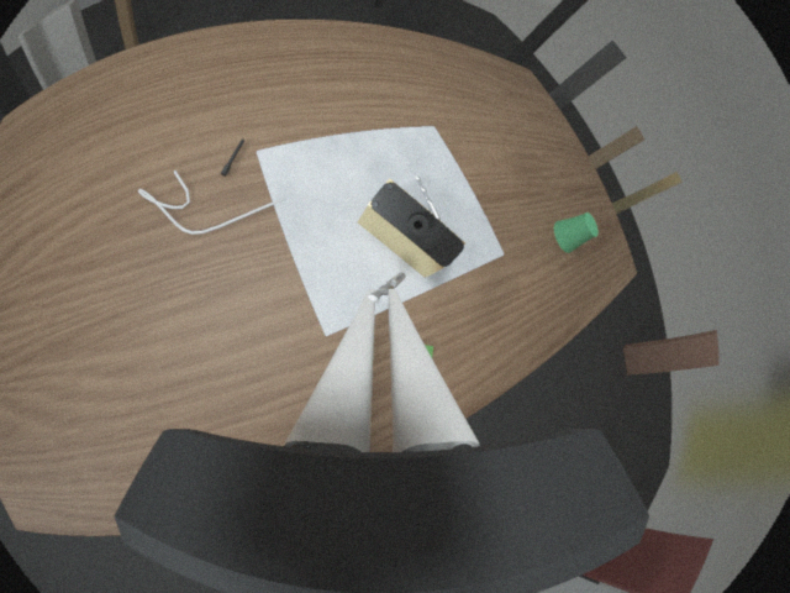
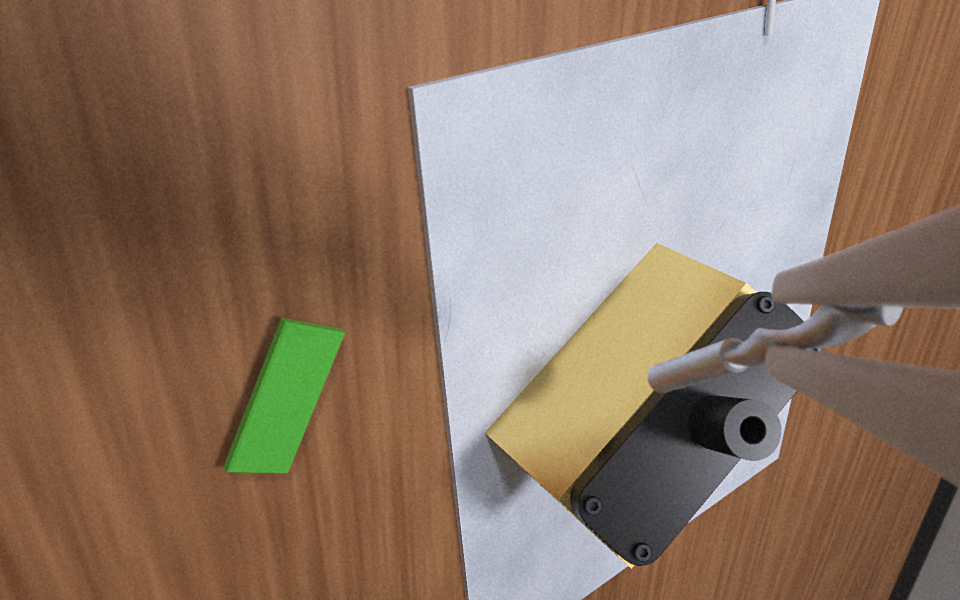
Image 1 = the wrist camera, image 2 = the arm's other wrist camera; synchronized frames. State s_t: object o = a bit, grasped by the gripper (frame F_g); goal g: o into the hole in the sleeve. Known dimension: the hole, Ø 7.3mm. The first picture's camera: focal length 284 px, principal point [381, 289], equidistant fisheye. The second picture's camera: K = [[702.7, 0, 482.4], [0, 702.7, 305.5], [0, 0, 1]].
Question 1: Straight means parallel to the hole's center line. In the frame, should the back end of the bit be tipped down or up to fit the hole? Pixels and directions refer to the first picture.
down
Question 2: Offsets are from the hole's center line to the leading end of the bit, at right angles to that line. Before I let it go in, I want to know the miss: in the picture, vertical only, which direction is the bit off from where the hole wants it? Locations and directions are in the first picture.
Down
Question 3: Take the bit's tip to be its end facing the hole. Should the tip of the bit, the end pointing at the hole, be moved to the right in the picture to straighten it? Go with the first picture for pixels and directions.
No
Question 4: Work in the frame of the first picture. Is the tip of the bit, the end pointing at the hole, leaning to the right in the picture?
Yes
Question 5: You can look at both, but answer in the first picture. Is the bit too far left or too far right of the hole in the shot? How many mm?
Left, 12.3 mm
